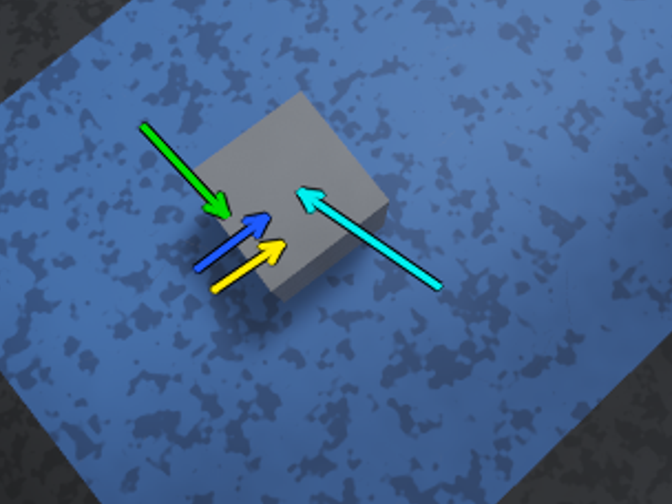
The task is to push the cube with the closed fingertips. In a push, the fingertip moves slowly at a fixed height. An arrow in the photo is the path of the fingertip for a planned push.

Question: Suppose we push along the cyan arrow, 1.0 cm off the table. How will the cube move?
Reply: It slides, and turns counterclockwise by about 50° (seen from above).
